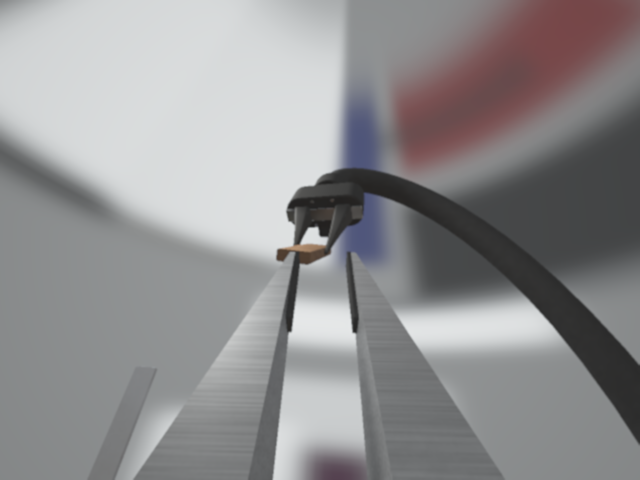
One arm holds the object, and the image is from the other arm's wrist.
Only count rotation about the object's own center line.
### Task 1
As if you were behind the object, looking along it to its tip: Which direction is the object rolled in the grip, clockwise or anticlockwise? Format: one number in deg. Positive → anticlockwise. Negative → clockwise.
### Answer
8
